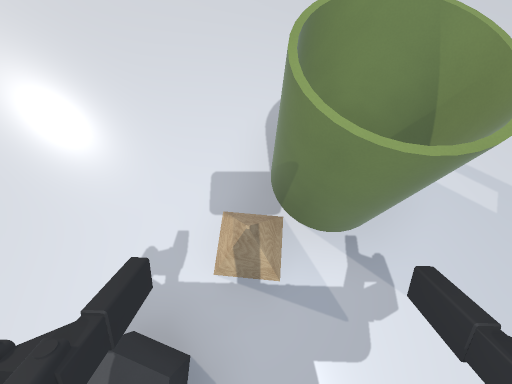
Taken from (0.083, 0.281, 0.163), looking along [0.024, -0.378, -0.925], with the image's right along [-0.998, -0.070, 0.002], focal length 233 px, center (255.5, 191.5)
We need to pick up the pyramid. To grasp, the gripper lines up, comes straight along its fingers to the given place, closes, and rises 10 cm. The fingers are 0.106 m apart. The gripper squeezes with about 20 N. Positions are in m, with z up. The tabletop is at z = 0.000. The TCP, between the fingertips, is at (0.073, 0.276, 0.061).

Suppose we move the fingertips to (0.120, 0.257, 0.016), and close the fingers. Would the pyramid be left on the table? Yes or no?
No

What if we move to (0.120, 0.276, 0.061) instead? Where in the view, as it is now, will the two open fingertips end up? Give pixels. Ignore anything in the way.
(42, 264) and (296, 272)

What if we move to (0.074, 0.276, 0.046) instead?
(162, 274) and (387, 281)
